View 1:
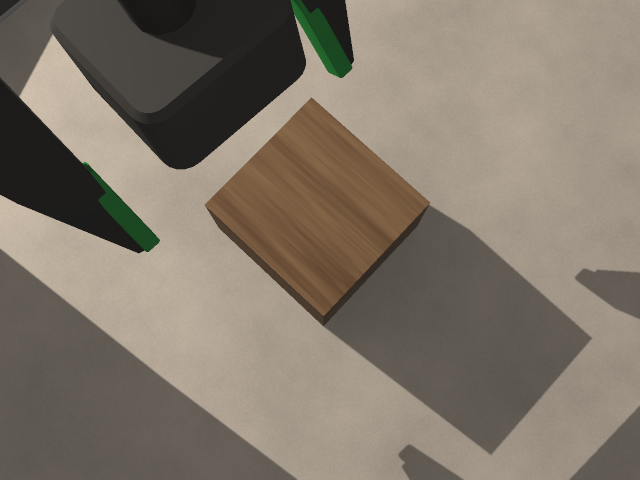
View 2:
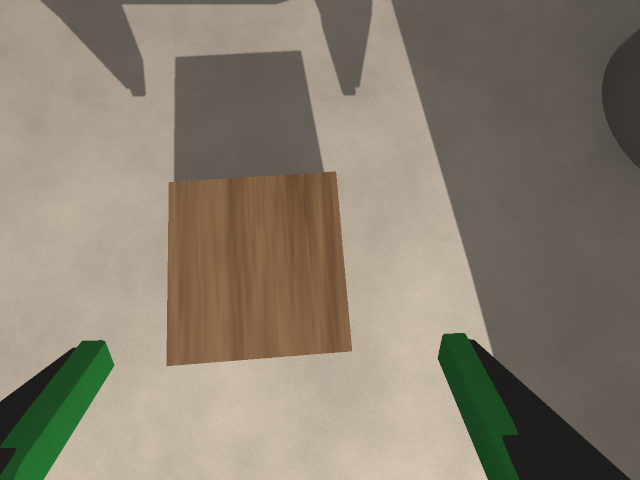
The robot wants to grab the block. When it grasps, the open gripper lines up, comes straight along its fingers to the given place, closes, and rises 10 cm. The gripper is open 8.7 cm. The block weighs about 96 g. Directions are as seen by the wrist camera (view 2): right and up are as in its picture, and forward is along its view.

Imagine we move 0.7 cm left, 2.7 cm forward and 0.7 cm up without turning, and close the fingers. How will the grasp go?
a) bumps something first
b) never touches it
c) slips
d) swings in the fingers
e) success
e

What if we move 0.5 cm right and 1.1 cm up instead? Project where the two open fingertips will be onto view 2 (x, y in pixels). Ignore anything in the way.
(129, 309) and (457, 303)

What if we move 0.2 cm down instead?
(111, 361) and (439, 354)

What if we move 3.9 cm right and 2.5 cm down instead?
(257, 448) and (583, 440)
